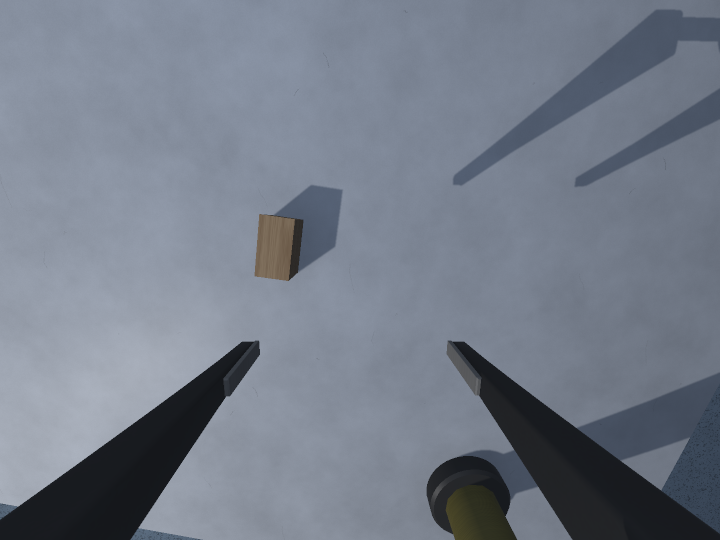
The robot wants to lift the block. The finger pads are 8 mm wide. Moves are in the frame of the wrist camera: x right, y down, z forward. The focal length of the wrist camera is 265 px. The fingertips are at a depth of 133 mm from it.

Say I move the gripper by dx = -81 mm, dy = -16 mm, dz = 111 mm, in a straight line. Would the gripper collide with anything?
No.

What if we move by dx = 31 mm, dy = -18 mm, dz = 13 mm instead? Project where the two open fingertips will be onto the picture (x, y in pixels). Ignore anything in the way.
(325, 308) and (494, 308)

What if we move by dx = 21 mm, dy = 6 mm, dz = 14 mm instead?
(307, 350) and (476, 350)
